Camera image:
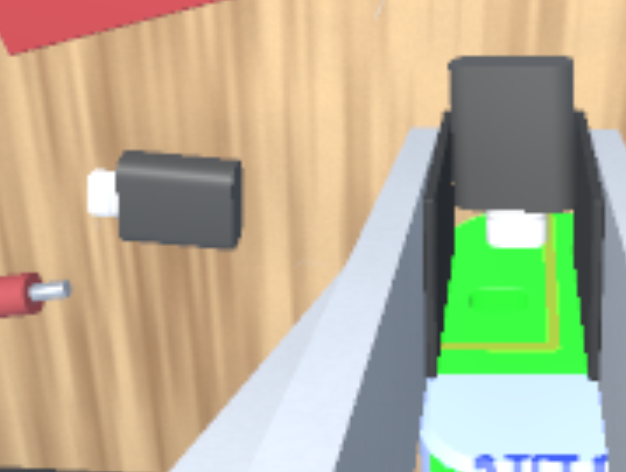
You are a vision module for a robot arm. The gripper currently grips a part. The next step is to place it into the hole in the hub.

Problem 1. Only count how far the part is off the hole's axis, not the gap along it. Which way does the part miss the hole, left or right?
right
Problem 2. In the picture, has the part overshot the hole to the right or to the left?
It has overshot to the right.
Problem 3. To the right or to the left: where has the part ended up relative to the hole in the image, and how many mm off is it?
To the right, 3 mm
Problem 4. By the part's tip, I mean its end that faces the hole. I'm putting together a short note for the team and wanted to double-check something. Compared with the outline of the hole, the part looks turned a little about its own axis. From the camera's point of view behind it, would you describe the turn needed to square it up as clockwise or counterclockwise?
Counterclockwise
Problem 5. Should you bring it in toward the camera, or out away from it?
In toward the camera
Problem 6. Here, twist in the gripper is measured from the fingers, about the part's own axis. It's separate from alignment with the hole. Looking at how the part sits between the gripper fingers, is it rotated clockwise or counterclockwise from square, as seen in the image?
Clockwise
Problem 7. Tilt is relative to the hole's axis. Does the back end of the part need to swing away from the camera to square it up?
No
